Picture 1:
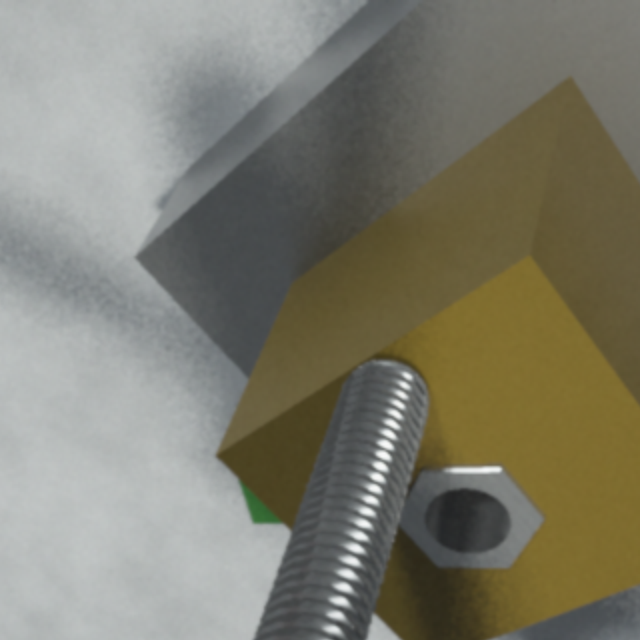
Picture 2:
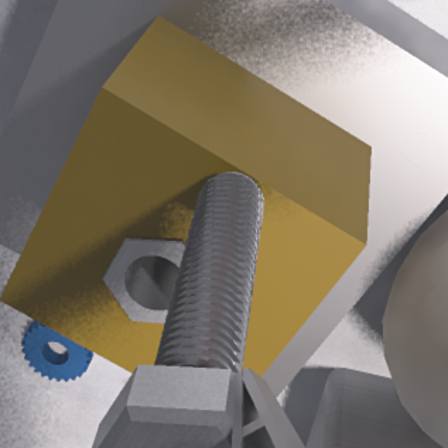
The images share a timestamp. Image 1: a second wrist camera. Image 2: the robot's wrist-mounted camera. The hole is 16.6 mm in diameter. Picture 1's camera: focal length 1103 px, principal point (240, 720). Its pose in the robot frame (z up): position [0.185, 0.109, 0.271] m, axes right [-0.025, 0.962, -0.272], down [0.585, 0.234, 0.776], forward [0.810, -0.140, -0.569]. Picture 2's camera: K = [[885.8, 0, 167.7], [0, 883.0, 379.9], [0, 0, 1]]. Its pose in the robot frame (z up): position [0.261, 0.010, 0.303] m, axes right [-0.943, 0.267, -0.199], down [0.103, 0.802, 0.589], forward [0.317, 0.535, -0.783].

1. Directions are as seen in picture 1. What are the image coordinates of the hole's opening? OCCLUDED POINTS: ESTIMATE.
(467, 521)

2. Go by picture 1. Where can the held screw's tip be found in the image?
(386, 397)

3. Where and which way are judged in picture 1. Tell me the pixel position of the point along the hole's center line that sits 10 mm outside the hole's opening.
(459, 557)

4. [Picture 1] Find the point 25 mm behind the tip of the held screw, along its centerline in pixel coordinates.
(359, 483)

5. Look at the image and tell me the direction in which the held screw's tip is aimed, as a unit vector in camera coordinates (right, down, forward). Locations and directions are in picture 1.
[0.26, -0.74, 0.62]

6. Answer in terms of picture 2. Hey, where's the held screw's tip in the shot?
(231, 201)

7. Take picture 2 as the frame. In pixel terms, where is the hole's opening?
(155, 283)

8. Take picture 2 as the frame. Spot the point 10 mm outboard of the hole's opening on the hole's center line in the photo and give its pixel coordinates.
(146, 303)

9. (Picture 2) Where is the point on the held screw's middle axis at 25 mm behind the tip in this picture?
(221, 250)

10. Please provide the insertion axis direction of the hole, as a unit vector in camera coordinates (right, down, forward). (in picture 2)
[0.20, -0.59, 0.78]

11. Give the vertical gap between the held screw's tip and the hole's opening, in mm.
0.6

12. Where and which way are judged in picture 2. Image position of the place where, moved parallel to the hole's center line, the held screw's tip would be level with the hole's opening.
(231, 200)

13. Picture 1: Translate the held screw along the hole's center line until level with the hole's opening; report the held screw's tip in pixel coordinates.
(386, 395)

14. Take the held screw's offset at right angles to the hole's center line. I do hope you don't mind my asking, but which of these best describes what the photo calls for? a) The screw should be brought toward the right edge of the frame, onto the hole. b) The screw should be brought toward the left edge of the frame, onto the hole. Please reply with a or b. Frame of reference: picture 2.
b

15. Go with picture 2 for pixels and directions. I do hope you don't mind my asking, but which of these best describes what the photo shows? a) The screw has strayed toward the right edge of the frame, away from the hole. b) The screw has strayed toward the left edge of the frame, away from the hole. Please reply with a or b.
a

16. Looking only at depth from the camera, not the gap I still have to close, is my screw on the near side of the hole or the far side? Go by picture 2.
It's on the near side.

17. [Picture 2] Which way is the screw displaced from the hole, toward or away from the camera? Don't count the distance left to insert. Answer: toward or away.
toward

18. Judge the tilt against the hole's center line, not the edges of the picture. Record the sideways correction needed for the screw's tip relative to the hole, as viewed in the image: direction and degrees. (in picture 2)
Right, 3°

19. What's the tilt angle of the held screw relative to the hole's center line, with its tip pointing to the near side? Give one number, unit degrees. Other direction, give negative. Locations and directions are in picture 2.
-1
